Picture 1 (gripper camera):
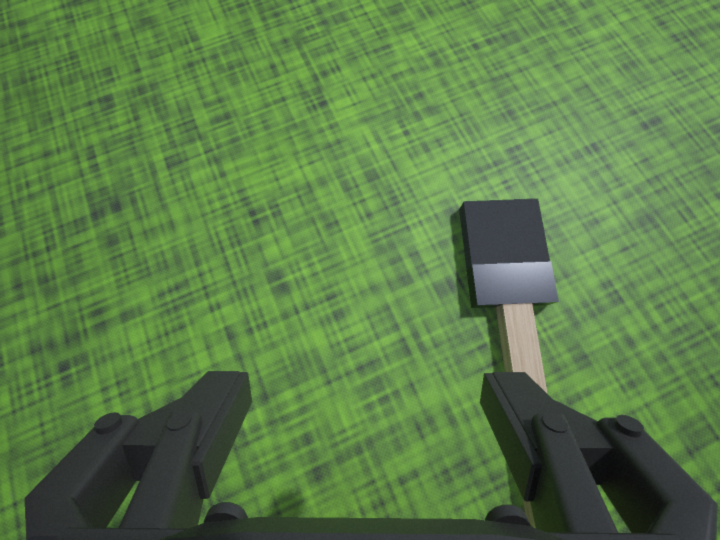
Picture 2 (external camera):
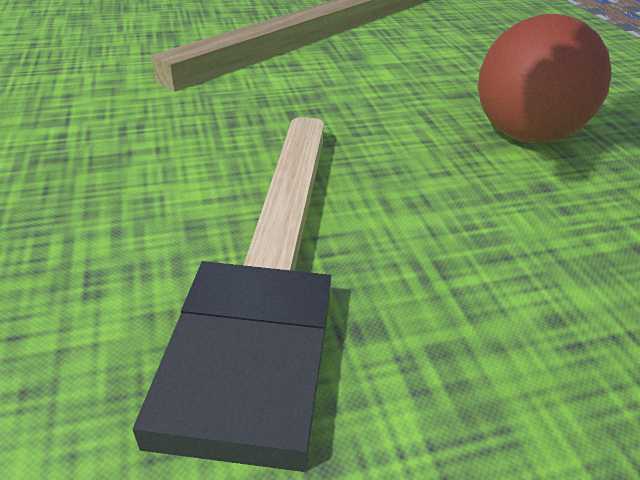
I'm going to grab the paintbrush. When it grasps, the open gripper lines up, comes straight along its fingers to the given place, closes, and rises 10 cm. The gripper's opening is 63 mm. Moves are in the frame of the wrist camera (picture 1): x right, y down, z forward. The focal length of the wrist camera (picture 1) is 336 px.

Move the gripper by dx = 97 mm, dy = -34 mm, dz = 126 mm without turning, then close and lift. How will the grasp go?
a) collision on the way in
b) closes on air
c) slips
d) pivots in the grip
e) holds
e

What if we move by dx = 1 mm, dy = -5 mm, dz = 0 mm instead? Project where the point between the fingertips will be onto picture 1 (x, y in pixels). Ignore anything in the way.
(368, 369)

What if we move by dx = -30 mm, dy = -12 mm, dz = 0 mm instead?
(254, 343)

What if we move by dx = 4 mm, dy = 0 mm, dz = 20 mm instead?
(375, 366)

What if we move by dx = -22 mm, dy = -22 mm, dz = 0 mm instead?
(285, 307)
